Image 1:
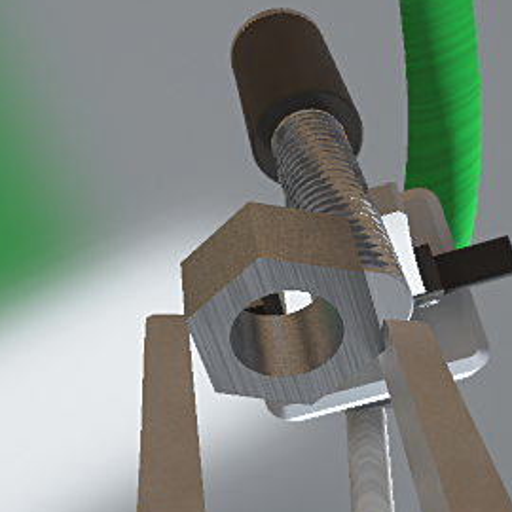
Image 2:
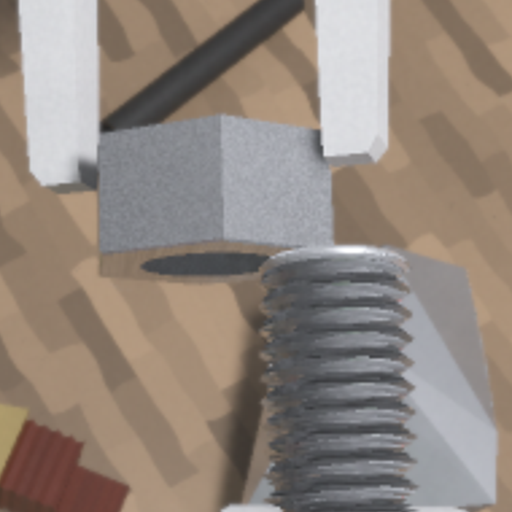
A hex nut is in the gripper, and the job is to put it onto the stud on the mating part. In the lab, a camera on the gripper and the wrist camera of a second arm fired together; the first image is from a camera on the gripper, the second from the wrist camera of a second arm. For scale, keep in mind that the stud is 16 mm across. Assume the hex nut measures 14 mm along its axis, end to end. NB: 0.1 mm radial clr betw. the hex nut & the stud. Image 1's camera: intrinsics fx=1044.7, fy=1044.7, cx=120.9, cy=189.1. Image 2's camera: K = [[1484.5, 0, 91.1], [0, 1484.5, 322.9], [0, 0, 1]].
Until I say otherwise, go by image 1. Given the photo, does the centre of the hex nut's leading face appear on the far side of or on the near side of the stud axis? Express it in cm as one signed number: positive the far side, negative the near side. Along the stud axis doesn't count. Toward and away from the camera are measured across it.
-1.3
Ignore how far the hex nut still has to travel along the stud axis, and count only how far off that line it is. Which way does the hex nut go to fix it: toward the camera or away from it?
Away from the camera, 13 mm.
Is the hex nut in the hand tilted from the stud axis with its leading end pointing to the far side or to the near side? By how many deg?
Near side, 5°
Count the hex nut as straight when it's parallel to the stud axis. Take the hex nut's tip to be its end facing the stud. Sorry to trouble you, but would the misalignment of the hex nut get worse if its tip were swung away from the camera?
No
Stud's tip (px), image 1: [365, 310]
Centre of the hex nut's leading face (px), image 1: [274, 275]
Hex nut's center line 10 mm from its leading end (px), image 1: [283, 318]
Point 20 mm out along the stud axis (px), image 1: [393, 391]
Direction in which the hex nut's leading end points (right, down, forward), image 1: [0.00, -0.56, 0.83]
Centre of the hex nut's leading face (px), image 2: [210, 265]
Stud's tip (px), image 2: [333, 263]
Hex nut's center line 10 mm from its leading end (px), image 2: [208, 179]
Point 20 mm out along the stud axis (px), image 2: [327, 84]
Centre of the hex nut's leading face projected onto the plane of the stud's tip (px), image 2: [211, 292]
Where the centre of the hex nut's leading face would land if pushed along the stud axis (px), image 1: [272, 263]
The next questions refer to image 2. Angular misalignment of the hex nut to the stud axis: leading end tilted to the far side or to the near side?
Far side
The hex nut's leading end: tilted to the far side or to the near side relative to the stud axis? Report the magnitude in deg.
Far side, 5°
